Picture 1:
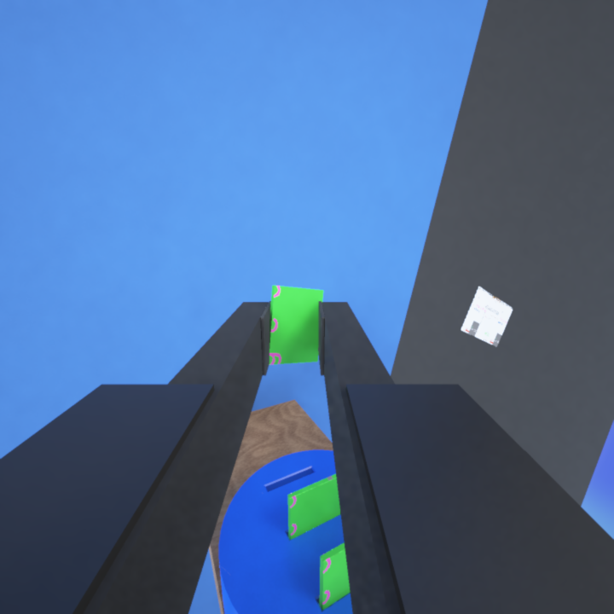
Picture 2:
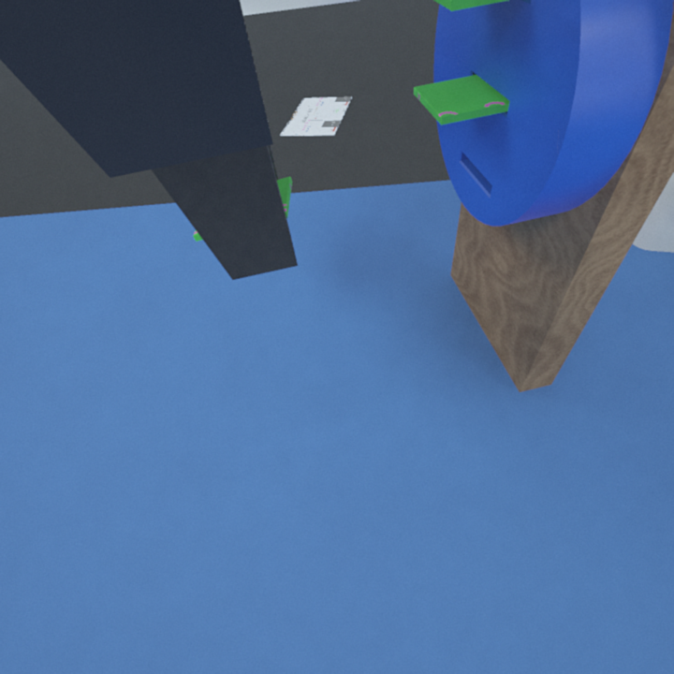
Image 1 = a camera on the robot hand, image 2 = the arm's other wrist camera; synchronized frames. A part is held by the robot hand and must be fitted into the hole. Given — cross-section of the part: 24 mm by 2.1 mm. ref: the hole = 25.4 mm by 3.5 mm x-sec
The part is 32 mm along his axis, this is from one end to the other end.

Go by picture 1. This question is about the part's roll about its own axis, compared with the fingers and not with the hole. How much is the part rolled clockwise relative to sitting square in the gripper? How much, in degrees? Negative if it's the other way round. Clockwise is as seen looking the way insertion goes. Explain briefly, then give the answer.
Across its leading end, its midline runs from (267, 364) to (316, 361)
Square in the fingers, that would run from (265, 360) to (321, 365)
So it's rolled about 32° counterclockwise
=> -32
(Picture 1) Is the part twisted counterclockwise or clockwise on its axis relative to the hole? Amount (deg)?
Counterclockwise, 4°
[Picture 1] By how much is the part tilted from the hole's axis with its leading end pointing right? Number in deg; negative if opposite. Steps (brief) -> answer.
Leading end at (293, 362)
30 mm back along its center line: (298, 292)
If it were straight, that would be at (292, 293)
The difference has a component of 6.7 px right
At about 2.43 px/mm, that's 6.7 / 2.43 = 2.8 mm
Its back end leans asin(2.8 / 30) = 5° that way, so its leading end points left
=> -5
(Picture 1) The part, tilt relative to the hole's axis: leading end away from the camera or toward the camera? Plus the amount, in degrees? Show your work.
If it were straight, the part would be seen about 65° from end-on
It's seen about 77° from end-on
Its back end leans 77 - 65 = 12° away from the camera, so its leading end points toward the camera
=> Toward, 12°
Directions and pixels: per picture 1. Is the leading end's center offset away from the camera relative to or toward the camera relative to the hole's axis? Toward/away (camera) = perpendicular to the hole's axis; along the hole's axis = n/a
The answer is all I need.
Toward
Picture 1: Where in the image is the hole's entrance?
(290, 478)
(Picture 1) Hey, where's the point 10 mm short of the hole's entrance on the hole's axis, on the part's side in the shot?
(290, 461)
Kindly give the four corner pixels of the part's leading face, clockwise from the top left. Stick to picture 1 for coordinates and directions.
(266, 363), (315, 360), (317, 361), (268, 365)
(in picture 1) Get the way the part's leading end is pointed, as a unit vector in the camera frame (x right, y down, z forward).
[-0.08, 1.00, 0.03]
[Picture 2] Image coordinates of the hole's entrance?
(474, 172)
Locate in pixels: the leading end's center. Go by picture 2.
(289, 196)
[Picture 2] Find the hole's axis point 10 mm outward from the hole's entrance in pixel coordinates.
(447, 178)
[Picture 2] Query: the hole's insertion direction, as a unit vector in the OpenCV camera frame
[0.97, -0.22, 0.05]
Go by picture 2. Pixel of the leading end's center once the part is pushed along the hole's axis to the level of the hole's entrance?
(478, 156)
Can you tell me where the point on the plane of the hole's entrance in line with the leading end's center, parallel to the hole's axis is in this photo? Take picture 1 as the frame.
(294, 488)
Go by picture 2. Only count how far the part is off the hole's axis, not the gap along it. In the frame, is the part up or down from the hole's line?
It's up from the line in the frame.
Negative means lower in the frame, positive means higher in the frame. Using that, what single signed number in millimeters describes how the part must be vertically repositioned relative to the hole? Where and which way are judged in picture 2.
-5.0 mm
